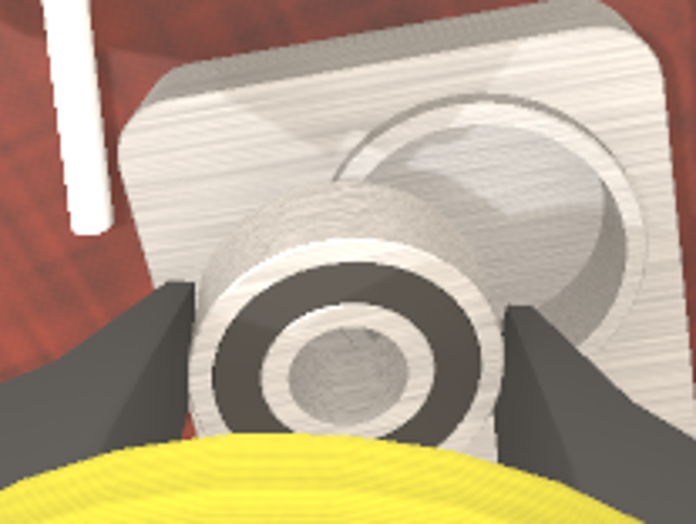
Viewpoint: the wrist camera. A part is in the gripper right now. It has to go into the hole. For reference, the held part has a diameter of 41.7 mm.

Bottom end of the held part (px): (341, 308)
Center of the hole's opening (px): (480, 258)
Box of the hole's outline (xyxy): [336, 124, 626, 380]
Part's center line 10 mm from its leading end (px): (346, 354)
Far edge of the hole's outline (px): (482, 380)
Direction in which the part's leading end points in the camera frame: [-0.08, -0.34, 0.94]
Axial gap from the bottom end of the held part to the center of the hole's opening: 2.8 mm
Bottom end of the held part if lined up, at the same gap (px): (482, 268)
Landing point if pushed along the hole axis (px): (342, 297)

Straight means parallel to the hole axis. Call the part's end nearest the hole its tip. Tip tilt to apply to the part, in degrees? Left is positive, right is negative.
-6°

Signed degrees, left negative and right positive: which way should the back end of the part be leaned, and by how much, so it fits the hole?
-6°

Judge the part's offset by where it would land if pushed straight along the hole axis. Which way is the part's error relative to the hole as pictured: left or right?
Left

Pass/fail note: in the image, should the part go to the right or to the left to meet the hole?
To the right

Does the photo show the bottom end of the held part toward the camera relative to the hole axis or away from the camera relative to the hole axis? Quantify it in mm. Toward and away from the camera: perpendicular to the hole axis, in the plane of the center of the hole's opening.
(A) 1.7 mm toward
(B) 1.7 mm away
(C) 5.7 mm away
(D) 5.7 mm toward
C

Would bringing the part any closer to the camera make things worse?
No

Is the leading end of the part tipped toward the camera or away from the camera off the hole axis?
Toward

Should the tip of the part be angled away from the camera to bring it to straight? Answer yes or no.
yes
